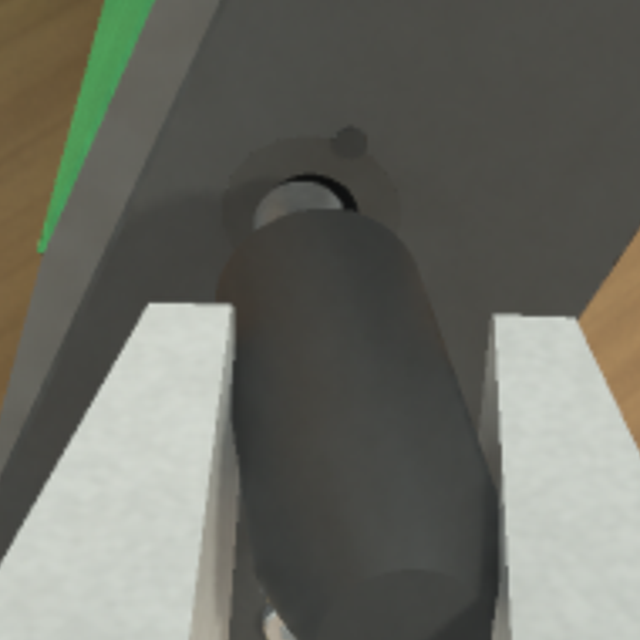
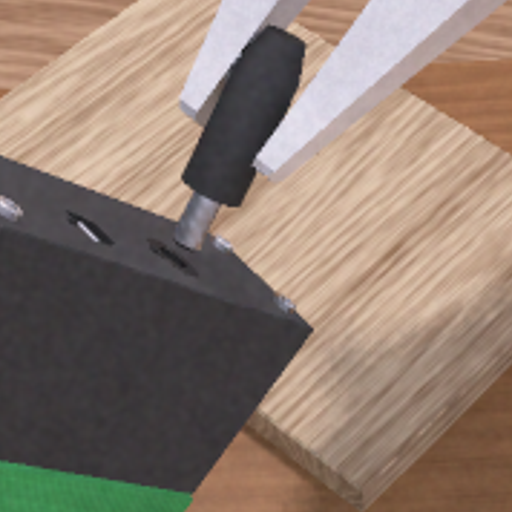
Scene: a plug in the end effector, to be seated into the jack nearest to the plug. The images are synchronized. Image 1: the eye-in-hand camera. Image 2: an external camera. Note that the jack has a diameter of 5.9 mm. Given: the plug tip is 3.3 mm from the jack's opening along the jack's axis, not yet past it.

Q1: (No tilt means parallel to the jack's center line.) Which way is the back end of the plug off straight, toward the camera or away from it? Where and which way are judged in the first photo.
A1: Toward the camera, by 7.9°.
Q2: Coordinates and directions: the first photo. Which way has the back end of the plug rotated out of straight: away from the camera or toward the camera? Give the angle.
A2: Toward the camera, 7.9°
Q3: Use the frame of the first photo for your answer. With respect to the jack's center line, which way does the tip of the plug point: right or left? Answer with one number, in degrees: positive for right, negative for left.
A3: -8.4
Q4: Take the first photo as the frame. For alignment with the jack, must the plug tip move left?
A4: No
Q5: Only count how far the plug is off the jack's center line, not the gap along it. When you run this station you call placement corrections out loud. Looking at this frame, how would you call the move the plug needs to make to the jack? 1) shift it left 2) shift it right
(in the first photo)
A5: 2
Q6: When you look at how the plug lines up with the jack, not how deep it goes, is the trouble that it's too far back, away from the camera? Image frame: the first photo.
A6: No
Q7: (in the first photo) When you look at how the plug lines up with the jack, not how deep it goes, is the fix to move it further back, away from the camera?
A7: Yes
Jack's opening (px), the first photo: [311, 214]
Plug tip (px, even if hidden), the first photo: [297, 217]
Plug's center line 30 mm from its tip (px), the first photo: [366, 492]
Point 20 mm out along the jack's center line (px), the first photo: [295, 415]
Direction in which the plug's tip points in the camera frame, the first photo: [-0.14, -0.54, 0.83]
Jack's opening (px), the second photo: [172, 257]
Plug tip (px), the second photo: [184, 245]
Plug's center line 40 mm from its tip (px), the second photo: [282, 42]
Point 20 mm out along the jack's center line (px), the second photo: [239, 166]
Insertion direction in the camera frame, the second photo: [-0.59, 0.81, 0.05]
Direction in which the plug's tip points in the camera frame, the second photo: [-0.43, 0.89, 0.14]
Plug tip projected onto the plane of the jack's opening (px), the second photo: [173, 260]
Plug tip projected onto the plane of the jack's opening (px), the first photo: [300, 188]
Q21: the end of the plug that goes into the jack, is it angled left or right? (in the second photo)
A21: right
